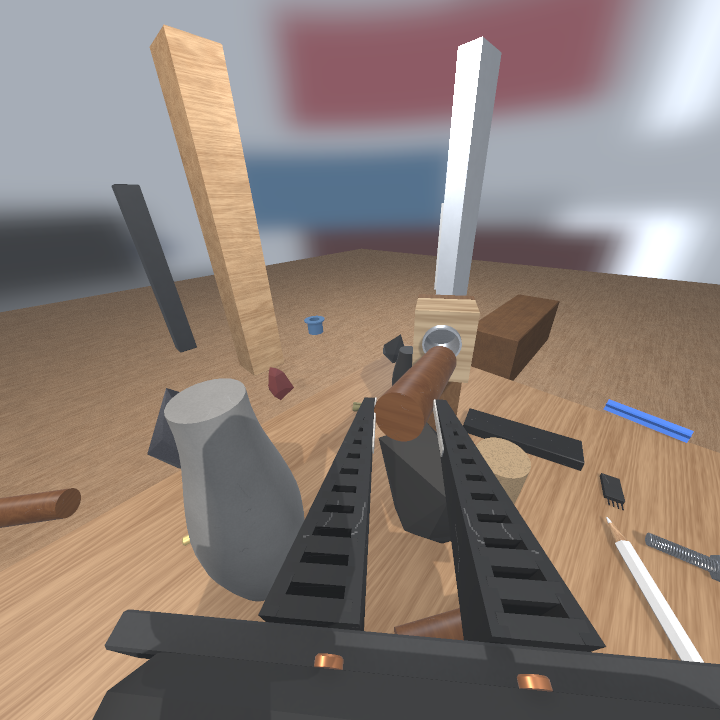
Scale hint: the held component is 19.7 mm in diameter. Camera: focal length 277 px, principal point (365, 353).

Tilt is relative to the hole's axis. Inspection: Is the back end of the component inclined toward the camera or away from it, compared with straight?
The back end is inclined 14° toward the camera.

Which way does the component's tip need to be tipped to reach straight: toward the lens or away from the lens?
Toward the lens, by 14°.

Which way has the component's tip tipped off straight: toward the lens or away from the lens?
Away from the lens, by 14°.

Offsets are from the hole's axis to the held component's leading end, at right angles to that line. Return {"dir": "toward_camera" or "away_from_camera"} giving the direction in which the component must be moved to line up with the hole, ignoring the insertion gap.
{"dir": "toward_camera"}

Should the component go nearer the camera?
Yes

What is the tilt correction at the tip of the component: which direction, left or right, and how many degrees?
Left, 11°

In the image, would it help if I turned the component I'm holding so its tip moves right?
No

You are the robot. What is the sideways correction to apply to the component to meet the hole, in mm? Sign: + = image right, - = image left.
+1 mm

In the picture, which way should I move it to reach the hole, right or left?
right

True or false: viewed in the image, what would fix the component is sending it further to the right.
True
